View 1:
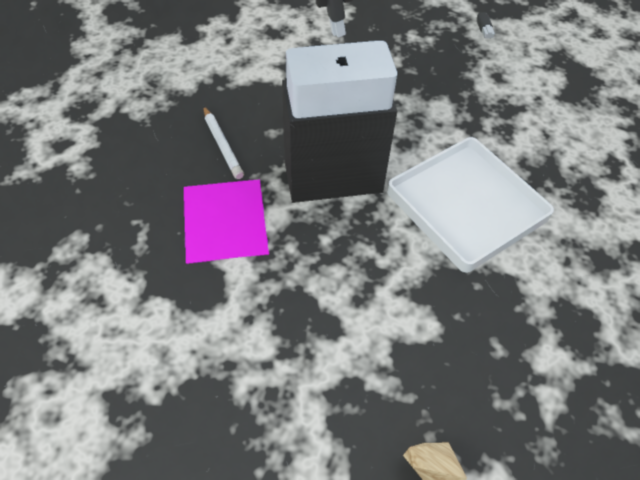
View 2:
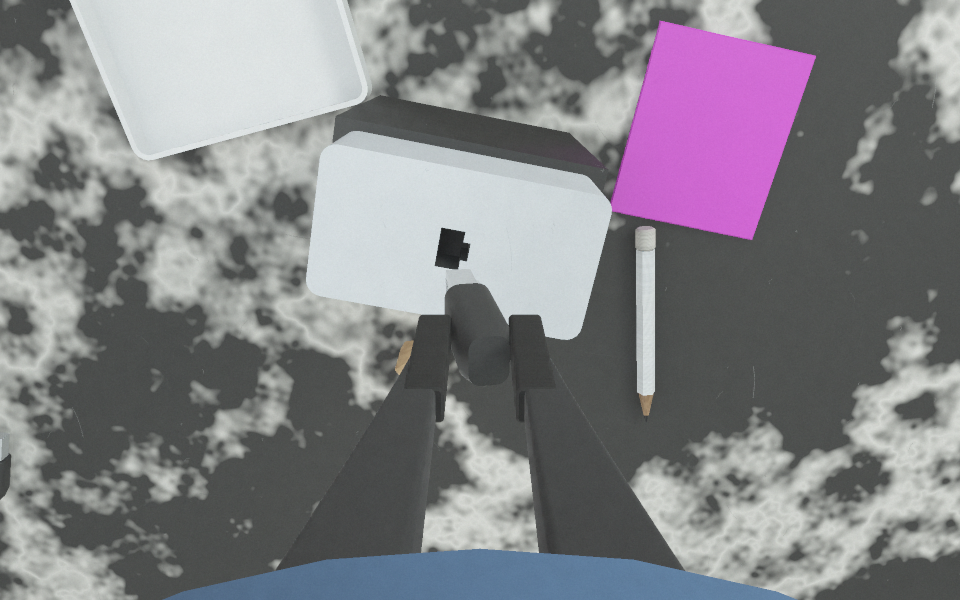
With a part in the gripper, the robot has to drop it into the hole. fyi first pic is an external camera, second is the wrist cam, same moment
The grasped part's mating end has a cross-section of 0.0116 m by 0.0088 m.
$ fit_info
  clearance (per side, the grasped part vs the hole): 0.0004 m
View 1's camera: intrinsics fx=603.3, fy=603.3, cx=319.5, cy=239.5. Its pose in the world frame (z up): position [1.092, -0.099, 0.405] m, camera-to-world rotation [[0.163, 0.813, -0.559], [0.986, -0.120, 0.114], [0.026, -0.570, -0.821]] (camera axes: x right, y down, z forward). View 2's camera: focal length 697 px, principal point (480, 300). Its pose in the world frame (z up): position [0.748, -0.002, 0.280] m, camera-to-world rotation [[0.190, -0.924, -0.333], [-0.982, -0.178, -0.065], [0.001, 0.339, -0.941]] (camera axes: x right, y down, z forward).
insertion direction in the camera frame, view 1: [-0.03, 0.57, 0.82]
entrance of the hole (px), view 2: (449, 249)
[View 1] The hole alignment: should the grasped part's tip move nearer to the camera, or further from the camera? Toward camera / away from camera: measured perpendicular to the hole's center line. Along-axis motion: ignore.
nearer
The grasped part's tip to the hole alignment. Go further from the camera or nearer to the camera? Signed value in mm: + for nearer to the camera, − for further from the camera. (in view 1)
2
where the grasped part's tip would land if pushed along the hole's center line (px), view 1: (337, 59)
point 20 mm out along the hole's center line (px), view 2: (446, 268)
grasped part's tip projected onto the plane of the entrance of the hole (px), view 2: (460, 260)
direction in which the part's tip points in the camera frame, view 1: [0.17, 0.55, 0.82]
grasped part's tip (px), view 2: (457, 289)
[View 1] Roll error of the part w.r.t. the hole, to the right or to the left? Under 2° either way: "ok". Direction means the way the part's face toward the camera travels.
right
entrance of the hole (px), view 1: (342, 61)
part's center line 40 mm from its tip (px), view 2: (487, 356)
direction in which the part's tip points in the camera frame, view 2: [-0.19, -0.38, 0.91]
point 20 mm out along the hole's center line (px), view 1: (344, 41)
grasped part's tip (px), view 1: (339, 32)
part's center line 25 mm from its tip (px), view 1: (334, 5)
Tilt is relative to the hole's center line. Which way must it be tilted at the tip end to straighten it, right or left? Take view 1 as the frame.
left
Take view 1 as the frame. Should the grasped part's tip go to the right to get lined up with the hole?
yes
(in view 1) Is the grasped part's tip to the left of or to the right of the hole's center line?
left
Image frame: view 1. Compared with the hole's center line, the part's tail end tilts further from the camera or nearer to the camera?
nearer
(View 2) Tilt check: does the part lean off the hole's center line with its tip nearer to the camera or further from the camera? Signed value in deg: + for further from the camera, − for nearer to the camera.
-1.4
